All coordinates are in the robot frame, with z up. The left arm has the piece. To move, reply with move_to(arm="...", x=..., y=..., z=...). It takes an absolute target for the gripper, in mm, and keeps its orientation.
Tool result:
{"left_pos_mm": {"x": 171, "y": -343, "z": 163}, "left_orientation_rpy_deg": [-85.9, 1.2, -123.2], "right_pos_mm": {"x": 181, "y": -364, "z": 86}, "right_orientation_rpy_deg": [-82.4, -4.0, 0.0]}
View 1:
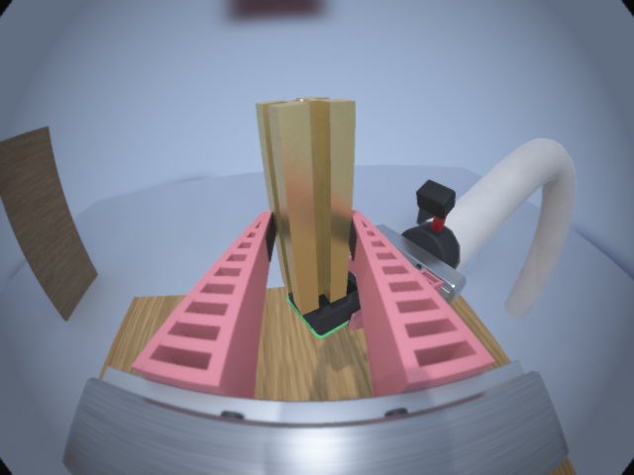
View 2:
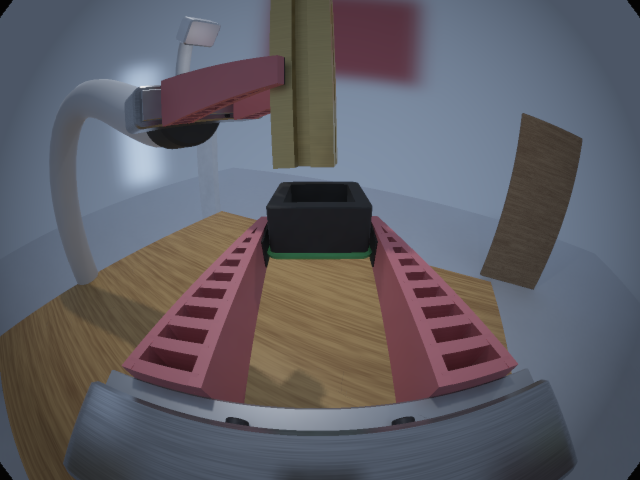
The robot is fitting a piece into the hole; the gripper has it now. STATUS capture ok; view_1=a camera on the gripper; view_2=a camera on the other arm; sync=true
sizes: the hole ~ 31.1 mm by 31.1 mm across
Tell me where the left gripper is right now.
{"x": 171, "y": -343, "z": 163}

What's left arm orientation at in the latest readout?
[-85.9, 1.2, -123.2]
